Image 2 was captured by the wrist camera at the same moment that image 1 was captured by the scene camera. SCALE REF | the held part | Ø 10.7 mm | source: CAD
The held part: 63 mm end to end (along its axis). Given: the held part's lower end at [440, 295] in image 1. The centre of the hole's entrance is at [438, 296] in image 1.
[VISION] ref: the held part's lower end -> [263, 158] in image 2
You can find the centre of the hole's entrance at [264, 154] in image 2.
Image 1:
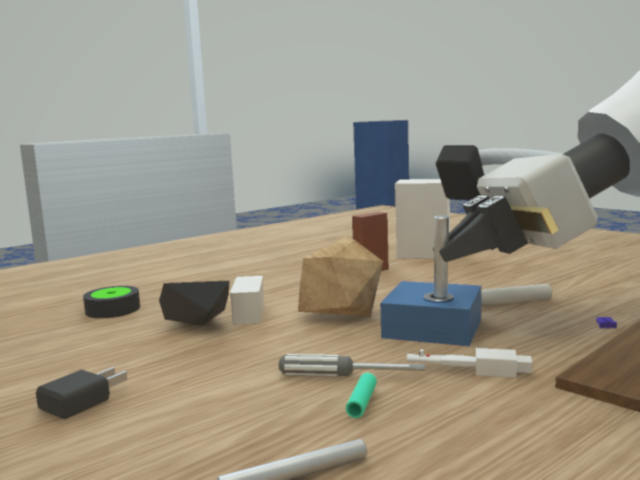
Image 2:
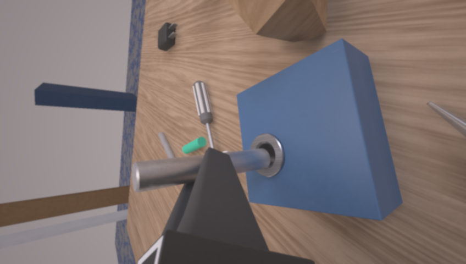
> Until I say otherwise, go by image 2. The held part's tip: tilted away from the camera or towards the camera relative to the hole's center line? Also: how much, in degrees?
towards, 3°

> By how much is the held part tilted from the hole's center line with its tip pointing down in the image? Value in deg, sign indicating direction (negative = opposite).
-2

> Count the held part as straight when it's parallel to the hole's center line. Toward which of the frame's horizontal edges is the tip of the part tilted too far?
Toward the top edge
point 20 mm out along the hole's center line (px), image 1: [438, 271]
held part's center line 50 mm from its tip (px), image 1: [441, 233]
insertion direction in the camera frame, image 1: [0.04, 0.98, 0.19]
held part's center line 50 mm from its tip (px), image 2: [171, 171]
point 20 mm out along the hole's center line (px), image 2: [235, 157]
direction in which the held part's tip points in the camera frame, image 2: [0.82, -0.03, 0.57]
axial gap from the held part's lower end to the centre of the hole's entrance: 0 mm
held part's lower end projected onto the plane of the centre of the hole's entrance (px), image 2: [264, 158]
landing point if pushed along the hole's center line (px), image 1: [440, 296]

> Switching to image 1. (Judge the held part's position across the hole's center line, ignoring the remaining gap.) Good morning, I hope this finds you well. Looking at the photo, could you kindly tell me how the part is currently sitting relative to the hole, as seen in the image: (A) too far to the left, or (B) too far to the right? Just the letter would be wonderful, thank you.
B
